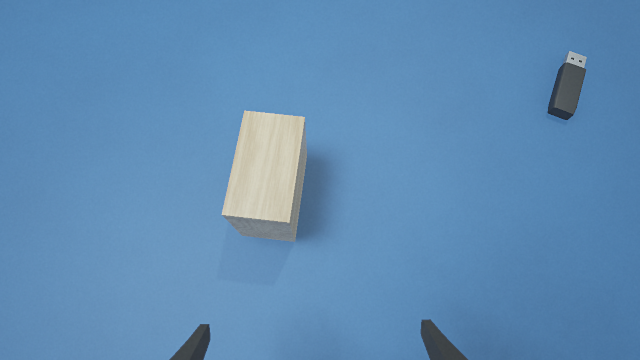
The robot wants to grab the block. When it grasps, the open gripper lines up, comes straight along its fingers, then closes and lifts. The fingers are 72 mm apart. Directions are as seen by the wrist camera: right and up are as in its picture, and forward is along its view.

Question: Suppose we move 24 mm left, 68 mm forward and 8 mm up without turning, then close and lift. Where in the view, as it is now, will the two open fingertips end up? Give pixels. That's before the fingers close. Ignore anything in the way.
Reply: (205, 261) and (340, 259)

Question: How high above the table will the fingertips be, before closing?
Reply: 8 mm

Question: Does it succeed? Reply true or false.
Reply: false

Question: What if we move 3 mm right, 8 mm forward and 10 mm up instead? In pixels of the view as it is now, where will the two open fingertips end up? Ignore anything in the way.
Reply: (224, 294) and (422, 290)

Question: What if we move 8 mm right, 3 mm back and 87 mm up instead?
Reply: (232, 73) and (448, 71)

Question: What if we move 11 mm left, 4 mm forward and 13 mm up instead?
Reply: (182, 288) and (387, 284)
